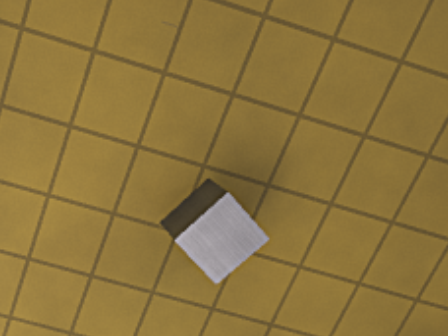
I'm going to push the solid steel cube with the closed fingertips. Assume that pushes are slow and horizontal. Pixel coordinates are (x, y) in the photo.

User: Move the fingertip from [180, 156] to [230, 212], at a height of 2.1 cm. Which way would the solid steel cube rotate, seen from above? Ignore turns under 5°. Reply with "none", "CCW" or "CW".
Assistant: CW
